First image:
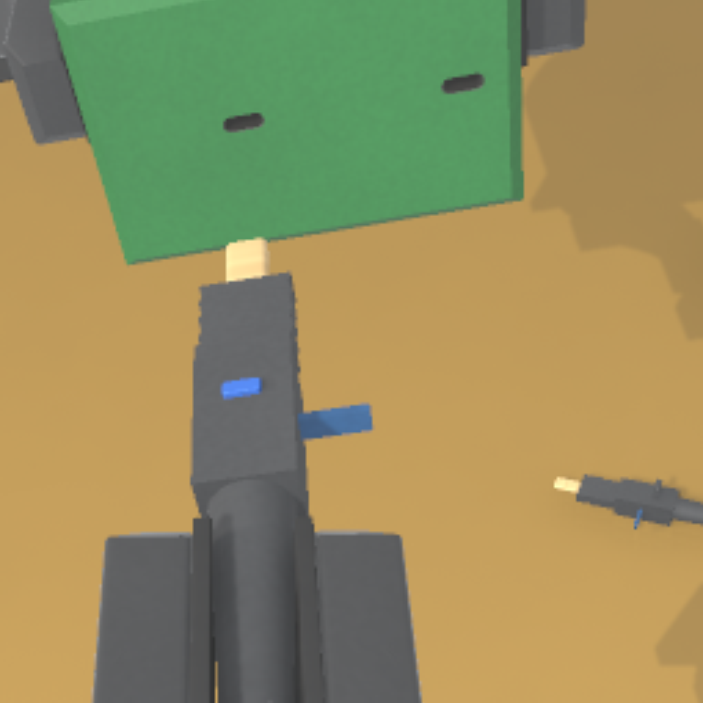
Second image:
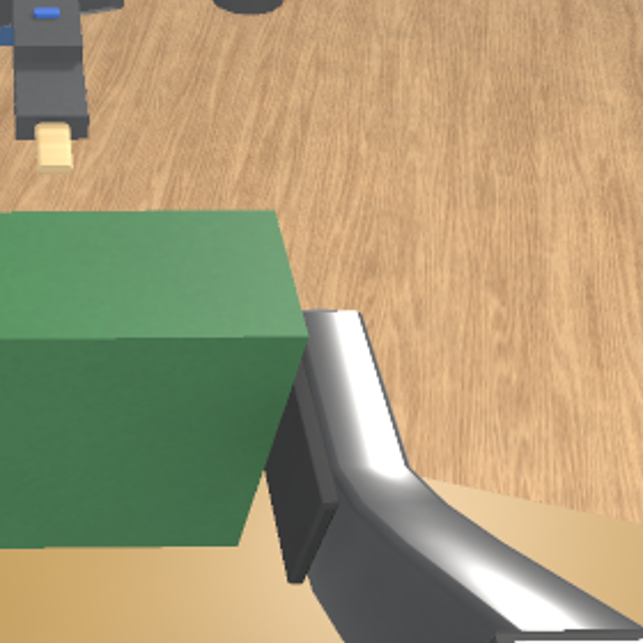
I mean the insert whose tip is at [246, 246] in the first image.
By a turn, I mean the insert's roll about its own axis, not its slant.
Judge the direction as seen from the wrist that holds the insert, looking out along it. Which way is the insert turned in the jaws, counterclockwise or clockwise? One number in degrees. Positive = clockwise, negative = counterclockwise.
-10
